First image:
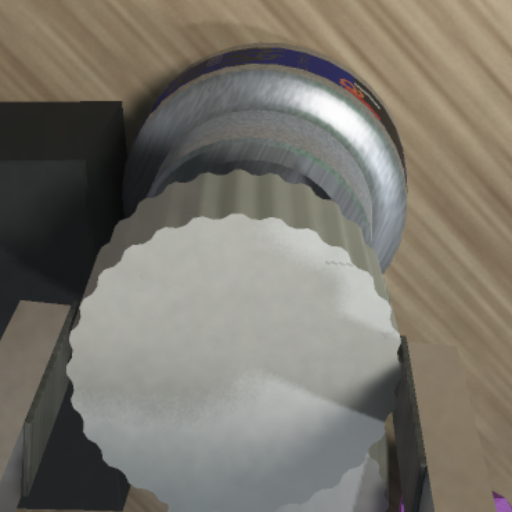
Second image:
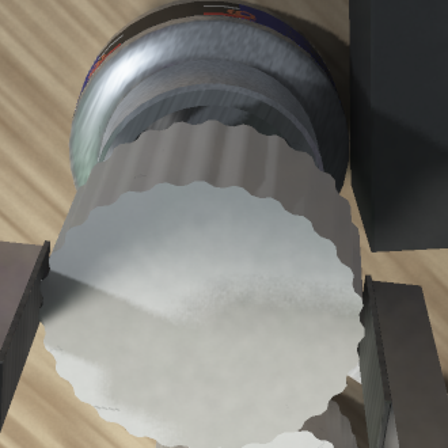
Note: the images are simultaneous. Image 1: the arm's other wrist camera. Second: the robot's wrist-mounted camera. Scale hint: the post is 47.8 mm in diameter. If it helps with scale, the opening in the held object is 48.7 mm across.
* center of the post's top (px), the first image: (253, 249)
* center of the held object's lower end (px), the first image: (237, 312)
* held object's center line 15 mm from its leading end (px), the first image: (236, 352)
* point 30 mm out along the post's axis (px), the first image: (235, 329)
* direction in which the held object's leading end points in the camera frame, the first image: [-0.03, -0.26, 0.97]
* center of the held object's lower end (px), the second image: (212, 252)
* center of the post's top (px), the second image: (210, 194)
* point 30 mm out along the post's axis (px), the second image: (211, 267)
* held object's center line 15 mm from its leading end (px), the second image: (203, 301)
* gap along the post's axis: 24.4 mm
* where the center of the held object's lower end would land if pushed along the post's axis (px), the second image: (211, 194)
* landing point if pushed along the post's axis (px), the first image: (252, 248)
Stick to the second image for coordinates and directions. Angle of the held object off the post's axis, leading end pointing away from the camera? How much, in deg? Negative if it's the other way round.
-5
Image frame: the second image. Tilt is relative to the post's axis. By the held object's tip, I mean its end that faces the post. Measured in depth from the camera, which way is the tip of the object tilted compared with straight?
Toward the camera
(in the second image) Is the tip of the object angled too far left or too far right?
Too far right
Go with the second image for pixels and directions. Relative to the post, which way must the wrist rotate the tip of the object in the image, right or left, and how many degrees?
Left, 6 degrees
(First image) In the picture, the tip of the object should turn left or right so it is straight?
right
